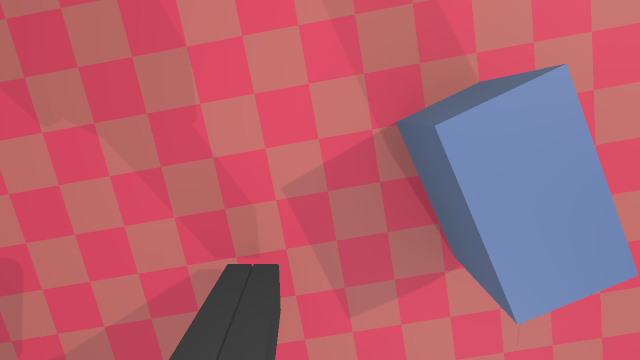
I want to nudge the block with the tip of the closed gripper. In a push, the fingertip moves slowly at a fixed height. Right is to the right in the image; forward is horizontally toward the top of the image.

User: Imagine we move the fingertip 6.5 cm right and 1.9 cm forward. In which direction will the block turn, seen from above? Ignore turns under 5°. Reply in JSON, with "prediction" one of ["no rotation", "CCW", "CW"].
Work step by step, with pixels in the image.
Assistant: The push goes from (254, 288) to (481, 226).
In the image, it goes mostly right.
The center of mass is at (495, 185). Projected to the push's height, it's at (486, 181).
The push's line passes below the center of mass.
Pushing right, below the center of mass, turns it counterclockwise.
Answer: {"prediction": "CCW"}
